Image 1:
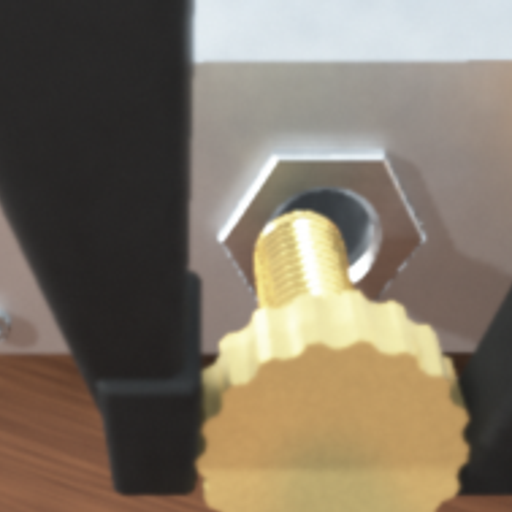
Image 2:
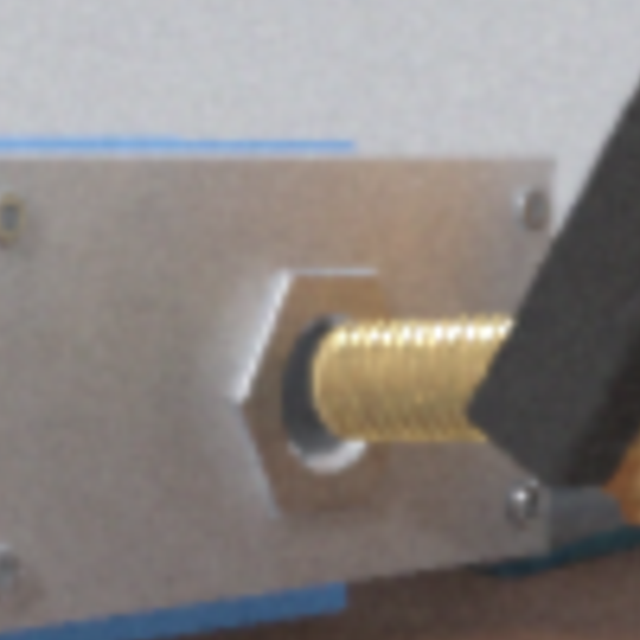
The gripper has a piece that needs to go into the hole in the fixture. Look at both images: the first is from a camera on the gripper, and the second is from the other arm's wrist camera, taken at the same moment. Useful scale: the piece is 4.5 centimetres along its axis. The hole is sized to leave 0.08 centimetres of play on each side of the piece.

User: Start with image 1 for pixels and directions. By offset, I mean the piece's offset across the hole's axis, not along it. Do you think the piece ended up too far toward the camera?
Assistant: Yes
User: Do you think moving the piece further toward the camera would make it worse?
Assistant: Yes
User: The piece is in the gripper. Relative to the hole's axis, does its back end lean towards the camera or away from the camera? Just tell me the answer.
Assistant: Towards
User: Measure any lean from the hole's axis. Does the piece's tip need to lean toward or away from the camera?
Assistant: It needs to lean toward the camera.
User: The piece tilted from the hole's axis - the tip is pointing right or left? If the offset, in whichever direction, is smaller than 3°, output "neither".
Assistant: neither
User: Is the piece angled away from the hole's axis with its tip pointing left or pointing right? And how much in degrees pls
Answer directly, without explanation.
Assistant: Left, 2°
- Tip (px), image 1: [298, 252]
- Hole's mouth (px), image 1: [322, 240]
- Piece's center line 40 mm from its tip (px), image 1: [328, 430]
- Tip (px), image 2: [348, 382]
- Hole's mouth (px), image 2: [331, 392]
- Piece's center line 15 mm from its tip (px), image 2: [474, 379]
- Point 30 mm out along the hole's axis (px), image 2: [582, 415]
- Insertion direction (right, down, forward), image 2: [-0.73, -0.02, 0.68]
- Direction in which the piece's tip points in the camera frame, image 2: [-0.74, 0.07, 0.67]
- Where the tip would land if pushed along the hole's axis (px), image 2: [308, 379]
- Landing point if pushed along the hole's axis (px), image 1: [296, 231]
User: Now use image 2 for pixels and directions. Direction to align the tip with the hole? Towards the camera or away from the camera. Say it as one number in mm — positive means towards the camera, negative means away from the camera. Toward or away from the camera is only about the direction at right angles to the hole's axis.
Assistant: -3.7
